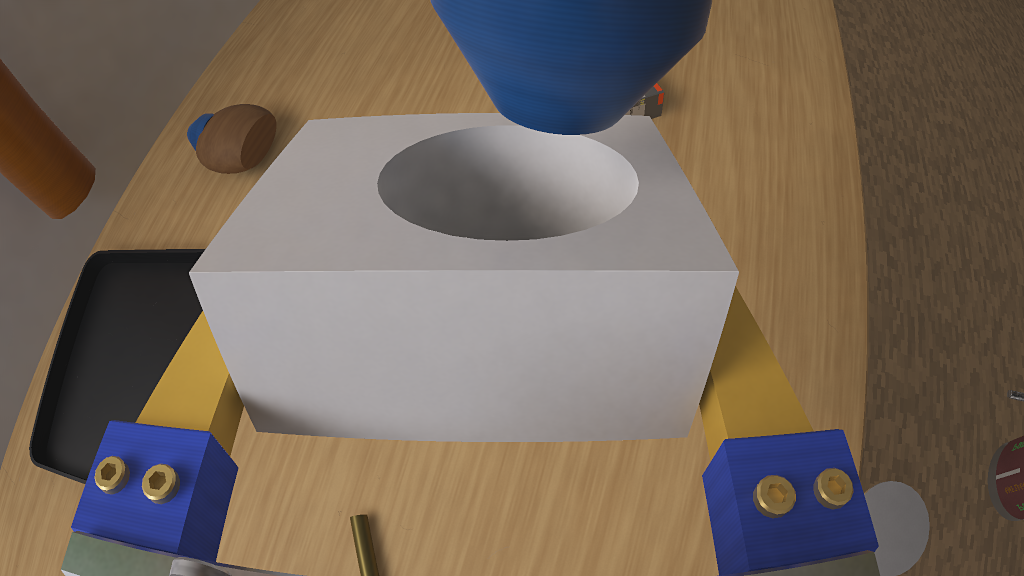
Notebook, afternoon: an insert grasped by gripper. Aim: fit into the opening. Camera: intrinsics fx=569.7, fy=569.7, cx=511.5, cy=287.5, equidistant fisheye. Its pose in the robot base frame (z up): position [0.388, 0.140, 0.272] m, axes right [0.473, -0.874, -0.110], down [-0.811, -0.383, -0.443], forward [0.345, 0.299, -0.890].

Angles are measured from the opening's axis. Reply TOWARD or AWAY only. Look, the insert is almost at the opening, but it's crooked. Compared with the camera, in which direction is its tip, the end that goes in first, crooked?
AWAY
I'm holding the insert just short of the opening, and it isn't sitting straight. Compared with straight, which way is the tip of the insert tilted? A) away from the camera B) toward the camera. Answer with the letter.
A
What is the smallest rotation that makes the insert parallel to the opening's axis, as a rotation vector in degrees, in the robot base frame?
[-7, 6, 2]
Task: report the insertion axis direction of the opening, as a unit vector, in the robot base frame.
[-0.44, -0.13, -0.89]
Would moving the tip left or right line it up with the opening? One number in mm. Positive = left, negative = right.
6.4
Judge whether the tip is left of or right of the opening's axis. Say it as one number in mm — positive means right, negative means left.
6.4
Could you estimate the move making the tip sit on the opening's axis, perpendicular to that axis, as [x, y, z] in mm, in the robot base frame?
[-2.2, 6.0, 0.2]
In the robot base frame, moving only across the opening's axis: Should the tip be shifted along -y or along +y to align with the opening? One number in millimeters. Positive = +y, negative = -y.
6.0
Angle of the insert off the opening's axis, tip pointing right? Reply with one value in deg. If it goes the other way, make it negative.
-3.7
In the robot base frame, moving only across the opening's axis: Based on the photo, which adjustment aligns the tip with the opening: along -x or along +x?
-x
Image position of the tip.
(557, 102)
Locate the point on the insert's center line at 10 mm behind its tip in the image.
(566, 29)
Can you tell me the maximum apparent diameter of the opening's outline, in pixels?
260
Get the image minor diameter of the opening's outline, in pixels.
115
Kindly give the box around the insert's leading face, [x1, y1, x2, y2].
[494, 76, 621, 135]
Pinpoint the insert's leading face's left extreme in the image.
(493, 98)
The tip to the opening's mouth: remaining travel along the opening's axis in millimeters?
10.2 mm
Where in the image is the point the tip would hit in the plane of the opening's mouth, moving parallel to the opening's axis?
(555, 174)
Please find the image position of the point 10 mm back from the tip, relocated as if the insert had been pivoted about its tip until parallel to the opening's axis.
(560, 25)
